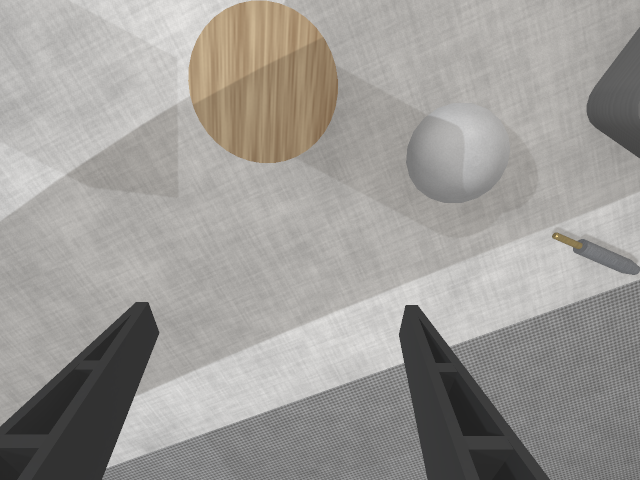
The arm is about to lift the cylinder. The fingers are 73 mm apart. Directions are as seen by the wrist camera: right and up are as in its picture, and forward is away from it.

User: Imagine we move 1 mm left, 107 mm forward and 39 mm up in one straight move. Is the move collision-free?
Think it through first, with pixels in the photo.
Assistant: Path of the gripper's tip: (278, 319) to (297, 213)
Height above the table: 102 mm to -12 mm
After 100 mm, a finger hits the table at (359, 230).
Answer: No.
